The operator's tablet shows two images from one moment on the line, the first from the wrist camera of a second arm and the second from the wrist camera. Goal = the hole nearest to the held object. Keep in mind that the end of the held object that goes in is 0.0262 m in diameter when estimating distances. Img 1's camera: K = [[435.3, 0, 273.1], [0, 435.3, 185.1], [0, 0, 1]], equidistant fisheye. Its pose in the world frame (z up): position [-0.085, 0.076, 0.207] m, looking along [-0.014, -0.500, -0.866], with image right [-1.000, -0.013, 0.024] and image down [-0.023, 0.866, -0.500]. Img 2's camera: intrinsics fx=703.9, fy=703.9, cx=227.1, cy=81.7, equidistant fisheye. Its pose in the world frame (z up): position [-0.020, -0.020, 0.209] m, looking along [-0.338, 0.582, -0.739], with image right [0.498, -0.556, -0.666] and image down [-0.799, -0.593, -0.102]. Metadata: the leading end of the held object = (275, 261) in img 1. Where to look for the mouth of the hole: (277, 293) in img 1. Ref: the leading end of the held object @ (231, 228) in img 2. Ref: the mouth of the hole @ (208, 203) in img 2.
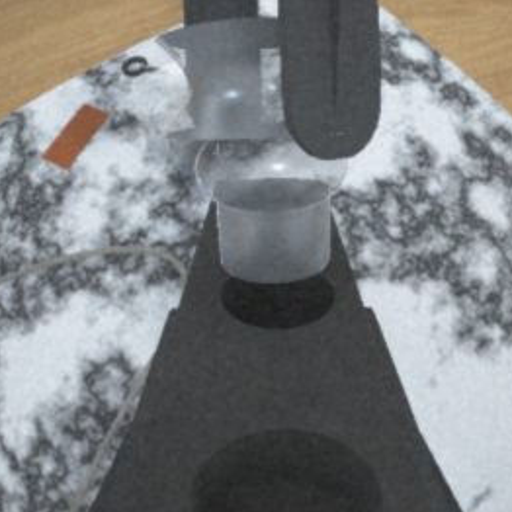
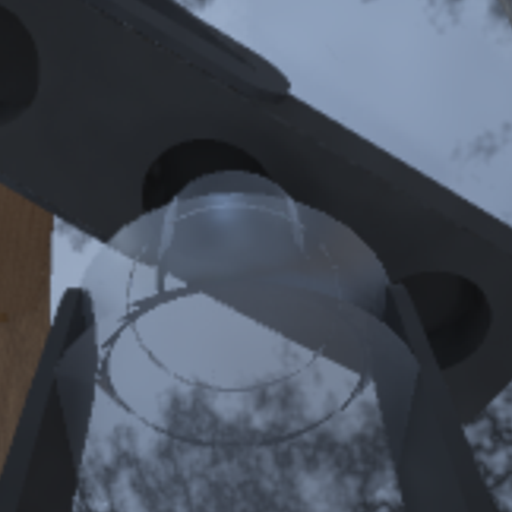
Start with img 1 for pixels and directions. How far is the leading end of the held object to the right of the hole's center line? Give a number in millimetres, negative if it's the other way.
-0.6
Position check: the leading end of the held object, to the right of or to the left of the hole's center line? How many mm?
left, 0.6 mm
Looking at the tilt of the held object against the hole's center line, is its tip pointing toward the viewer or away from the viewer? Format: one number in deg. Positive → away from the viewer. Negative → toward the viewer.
-8
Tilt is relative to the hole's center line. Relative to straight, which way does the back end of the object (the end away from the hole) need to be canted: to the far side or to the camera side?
Camera side
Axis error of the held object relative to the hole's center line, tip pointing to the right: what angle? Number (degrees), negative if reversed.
3
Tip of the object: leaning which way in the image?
Right
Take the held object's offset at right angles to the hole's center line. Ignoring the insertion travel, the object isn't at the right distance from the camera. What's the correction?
Bring it closer to the camera.
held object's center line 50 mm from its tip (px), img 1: (266, 50)
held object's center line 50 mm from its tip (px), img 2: (237, 417)
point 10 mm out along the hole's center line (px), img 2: (199, 226)
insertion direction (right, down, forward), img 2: [0.14, -0.29, 0.95]
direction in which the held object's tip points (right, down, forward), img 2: [-0.01, -0.32, 0.95]
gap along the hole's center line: 5.2 mm
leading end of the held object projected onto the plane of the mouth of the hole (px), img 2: (235, 216)
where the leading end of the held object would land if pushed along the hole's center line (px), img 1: (275, 279)
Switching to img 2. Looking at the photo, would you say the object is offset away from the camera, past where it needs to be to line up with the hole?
Yes
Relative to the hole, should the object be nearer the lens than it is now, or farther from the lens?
Nearer
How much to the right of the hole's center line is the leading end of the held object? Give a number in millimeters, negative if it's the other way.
5.9
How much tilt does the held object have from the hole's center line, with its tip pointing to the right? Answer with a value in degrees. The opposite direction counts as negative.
-9
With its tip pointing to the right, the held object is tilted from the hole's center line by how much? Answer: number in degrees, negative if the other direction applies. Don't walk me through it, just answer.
-9
